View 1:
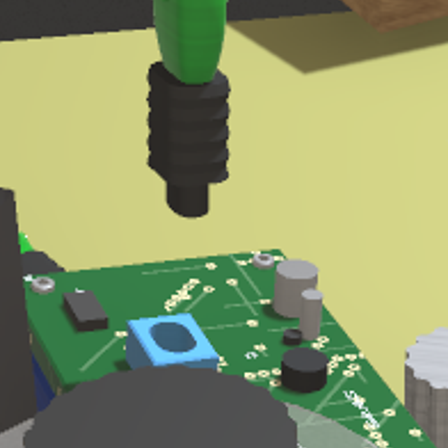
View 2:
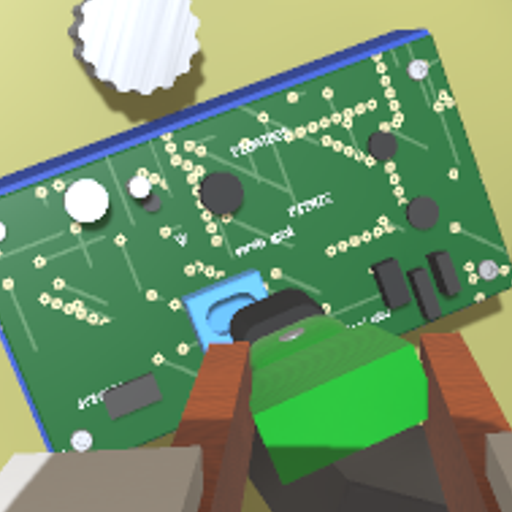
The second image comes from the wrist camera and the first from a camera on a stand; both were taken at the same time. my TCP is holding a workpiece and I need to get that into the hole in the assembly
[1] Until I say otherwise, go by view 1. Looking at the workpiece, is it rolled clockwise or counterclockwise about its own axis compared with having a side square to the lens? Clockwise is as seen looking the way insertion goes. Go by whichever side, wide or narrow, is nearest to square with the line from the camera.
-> counterclockwise

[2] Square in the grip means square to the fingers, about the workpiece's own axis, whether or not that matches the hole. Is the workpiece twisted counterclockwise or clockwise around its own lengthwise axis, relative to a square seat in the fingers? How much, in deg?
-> 20 deg counterclockwise

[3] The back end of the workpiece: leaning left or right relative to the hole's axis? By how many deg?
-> 3 deg left

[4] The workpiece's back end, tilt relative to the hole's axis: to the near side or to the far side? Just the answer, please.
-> far side

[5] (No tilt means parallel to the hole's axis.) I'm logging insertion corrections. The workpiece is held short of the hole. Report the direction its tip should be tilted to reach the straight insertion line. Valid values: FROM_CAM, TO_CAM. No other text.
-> FROM_CAM

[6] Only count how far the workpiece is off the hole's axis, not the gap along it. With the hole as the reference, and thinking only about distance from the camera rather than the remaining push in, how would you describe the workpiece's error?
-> Closer to the camera than the target

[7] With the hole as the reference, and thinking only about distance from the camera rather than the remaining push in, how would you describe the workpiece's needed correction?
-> Further from the camera
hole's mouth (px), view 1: [172, 337]
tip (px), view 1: [187, 207]
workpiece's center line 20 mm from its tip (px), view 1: [188, 86]
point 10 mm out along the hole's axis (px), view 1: [175, 283]
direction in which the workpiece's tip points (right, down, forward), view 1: [-0.05, 0.89, 0.45]
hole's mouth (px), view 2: [233, 313]
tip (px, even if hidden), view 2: [270, 321]
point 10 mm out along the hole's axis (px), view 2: [243, 319]
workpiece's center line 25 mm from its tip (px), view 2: [291, 347]
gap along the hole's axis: 25 mm
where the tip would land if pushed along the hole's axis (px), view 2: [243, 307]
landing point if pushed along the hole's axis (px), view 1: [179, 343]

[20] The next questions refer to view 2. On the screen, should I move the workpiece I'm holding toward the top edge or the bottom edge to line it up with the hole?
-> bottom
